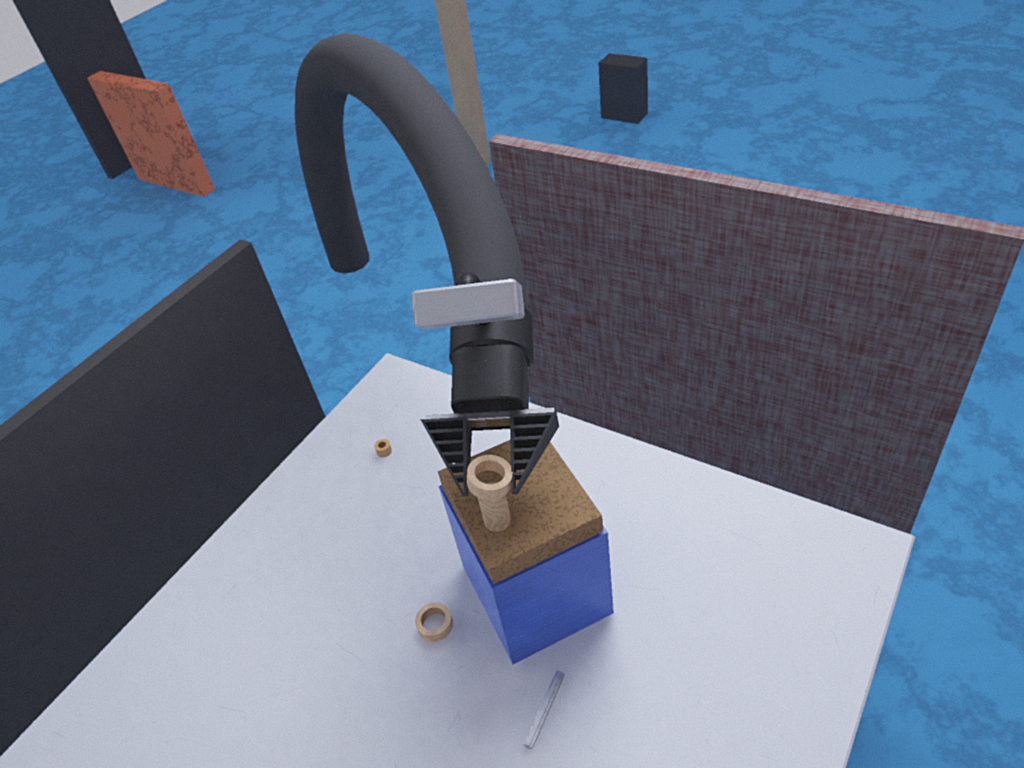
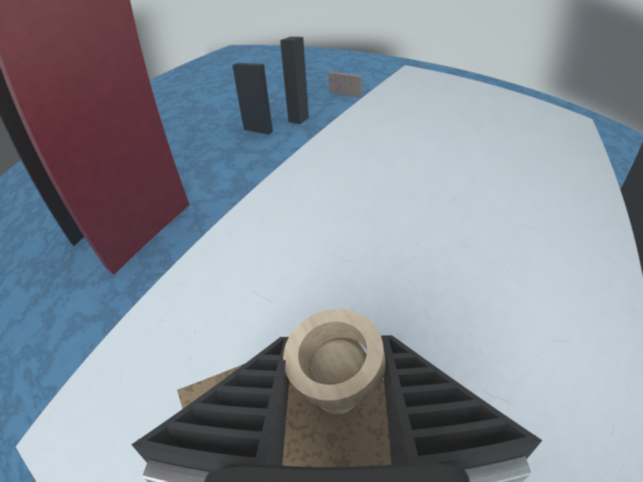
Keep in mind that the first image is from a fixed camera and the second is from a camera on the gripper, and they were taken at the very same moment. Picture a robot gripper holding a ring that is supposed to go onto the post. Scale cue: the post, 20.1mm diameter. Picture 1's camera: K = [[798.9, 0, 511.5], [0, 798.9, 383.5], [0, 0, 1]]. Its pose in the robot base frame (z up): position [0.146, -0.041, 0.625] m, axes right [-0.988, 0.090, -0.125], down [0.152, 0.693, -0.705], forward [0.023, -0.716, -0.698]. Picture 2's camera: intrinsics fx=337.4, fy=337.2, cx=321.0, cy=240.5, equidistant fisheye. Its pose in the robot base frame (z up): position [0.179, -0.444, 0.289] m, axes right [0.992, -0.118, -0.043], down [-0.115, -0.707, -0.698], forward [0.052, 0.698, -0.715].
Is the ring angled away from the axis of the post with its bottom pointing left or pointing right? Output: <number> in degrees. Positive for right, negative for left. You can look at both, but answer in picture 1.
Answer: -11
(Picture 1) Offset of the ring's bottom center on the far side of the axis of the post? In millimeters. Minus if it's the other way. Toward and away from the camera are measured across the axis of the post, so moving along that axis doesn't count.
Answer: 3.7
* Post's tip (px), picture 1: (490,491)
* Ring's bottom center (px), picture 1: (489,482)
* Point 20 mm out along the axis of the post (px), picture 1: (486,473)
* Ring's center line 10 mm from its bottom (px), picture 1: (489,473)
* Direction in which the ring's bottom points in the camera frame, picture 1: [-0.06, 0.71, 0.70]
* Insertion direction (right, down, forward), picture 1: [0.12, 0.70, 0.70]
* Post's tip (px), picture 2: (337,362)
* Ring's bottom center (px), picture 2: (338,365)
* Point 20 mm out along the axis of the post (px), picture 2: (336,335)
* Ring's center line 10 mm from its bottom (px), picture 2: (332,353)
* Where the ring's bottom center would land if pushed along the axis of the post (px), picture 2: (338,371)
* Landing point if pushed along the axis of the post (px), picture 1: (490,487)
